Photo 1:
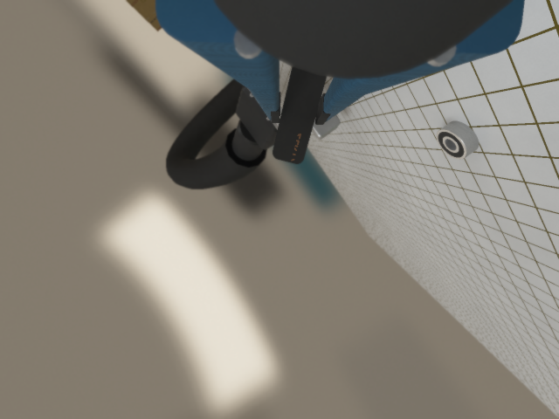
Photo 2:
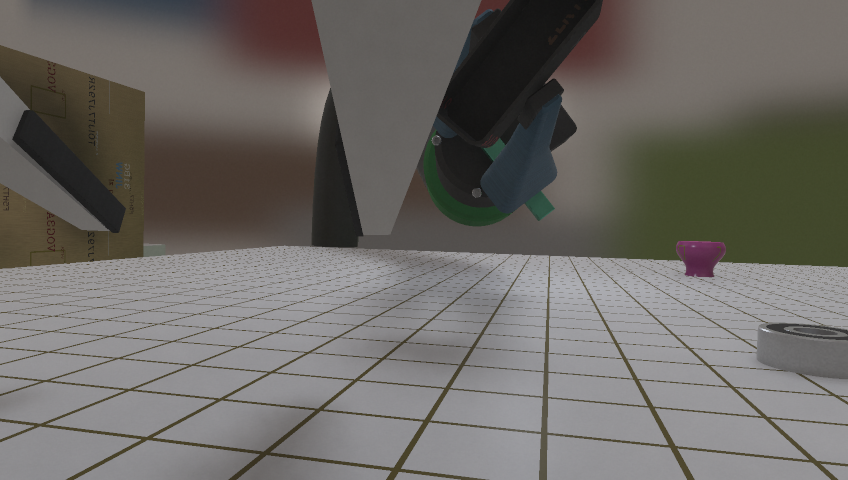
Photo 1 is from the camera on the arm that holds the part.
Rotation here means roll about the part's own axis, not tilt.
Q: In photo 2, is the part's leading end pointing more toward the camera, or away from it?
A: Toward

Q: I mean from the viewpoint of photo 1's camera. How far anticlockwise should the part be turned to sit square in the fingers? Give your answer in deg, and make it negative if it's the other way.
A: 11.6

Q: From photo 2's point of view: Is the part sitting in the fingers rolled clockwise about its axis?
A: No
